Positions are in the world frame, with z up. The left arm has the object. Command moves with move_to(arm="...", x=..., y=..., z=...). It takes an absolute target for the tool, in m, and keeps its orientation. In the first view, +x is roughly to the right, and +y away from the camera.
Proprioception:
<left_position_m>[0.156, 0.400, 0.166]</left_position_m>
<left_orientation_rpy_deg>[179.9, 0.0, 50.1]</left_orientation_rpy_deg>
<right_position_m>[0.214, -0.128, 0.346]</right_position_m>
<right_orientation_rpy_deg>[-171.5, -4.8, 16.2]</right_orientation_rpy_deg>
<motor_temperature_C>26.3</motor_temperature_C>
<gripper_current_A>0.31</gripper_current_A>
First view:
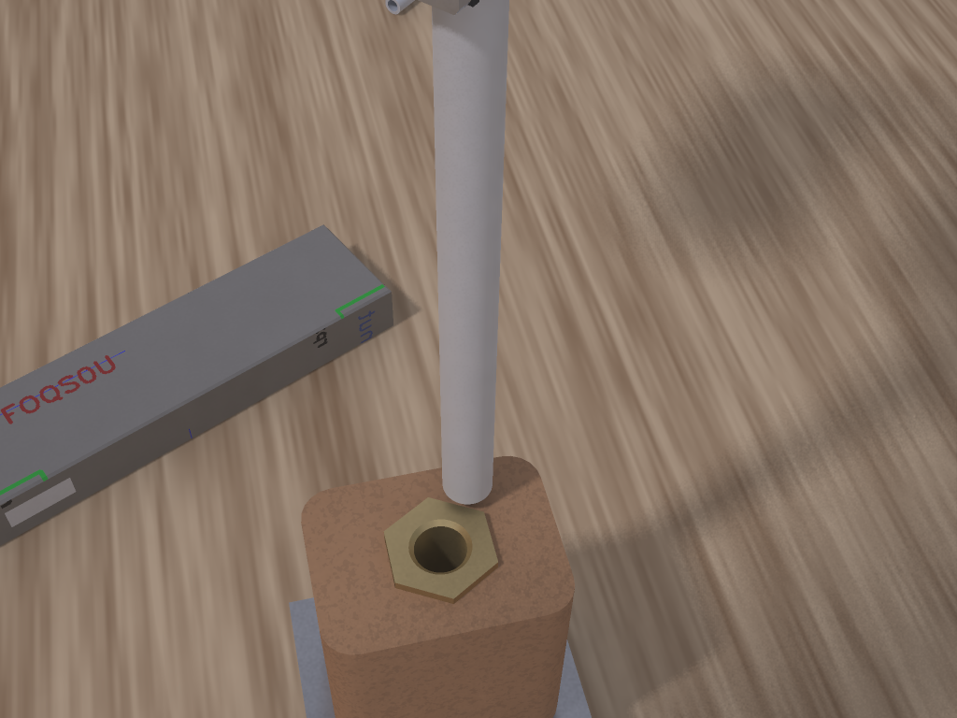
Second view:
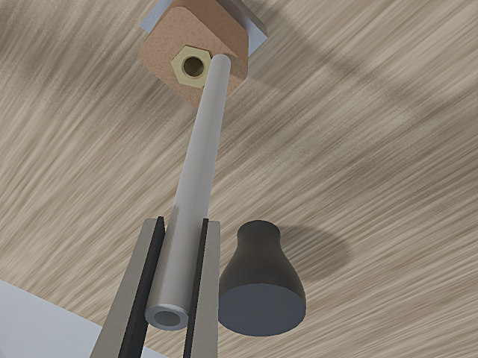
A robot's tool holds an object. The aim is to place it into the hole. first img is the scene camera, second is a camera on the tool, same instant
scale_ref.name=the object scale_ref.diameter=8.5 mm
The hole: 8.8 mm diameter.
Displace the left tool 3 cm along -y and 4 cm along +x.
move_to(arm="left", x=0.196, y=0.370, z=0.166)
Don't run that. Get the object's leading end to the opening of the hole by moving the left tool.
move_to(arm="left", x=0.151, y=0.389, z=0.164)
